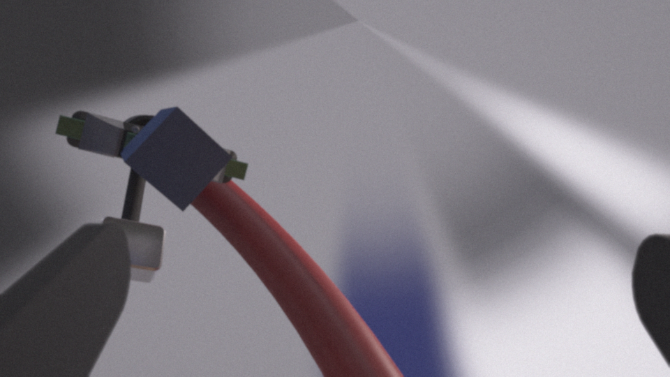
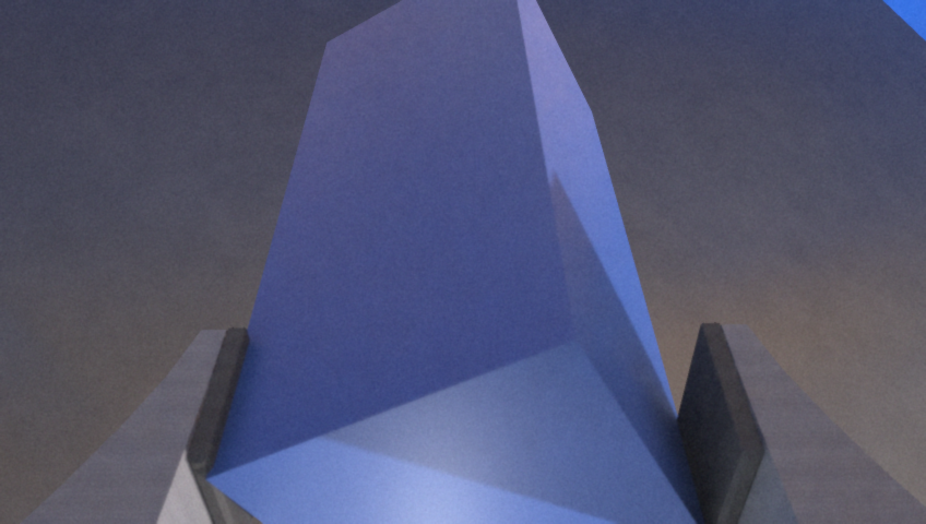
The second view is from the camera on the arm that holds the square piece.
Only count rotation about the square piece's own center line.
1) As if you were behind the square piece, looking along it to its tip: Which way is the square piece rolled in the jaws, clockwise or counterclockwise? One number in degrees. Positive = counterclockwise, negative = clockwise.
28
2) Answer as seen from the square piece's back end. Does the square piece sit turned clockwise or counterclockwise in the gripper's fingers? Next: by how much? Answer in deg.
28° counterclockwise
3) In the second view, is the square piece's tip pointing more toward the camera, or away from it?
Away
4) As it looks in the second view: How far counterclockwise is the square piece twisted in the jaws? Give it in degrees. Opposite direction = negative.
28
